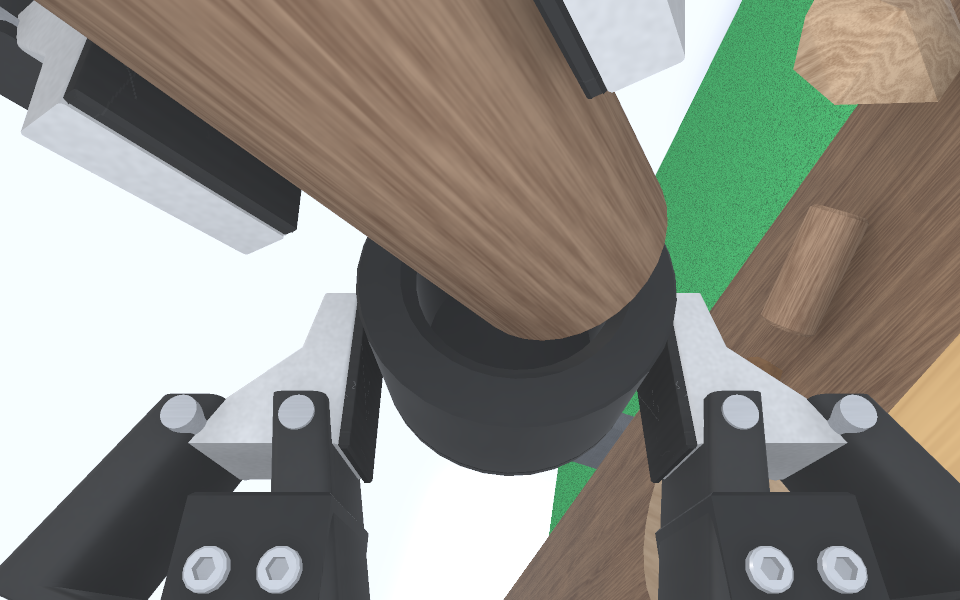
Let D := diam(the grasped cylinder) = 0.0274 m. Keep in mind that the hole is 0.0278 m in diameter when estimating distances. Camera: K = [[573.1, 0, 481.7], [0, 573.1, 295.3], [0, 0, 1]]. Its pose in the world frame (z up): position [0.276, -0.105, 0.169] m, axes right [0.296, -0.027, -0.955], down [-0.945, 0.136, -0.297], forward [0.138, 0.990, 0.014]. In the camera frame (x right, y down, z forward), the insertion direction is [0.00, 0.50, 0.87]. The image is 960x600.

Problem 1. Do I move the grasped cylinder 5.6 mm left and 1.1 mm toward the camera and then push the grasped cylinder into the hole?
No. Swing the grasped cylinder's rear end 29° right and 9° away from the camera, pivoting on its tip. Then make that move, and slide it straight in.
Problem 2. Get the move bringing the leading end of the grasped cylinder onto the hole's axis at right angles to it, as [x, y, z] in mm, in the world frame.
[-1.8, 0.1, 5.4]
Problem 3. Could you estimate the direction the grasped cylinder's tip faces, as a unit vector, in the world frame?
[-0.11, 0.81, -0.58]
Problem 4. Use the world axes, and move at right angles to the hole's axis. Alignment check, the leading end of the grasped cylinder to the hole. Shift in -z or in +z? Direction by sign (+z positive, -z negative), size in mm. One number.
5.4
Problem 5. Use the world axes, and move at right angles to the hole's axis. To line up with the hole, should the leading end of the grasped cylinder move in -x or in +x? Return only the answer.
-x
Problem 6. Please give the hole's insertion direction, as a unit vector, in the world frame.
[-0.35, 0.93, -0.14]
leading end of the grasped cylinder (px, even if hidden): (562, 244)
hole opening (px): (515, 270)
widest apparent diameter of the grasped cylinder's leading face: 185 px
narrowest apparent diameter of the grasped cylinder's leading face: 146 px
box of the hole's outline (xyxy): [415, 192, 617, 363]
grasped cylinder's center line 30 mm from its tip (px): (429, 88)
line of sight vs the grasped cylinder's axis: 37°
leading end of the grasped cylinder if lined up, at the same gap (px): (518, 245)
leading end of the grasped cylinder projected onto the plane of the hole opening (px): (557, 269)
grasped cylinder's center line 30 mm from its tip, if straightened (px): (606, 36)
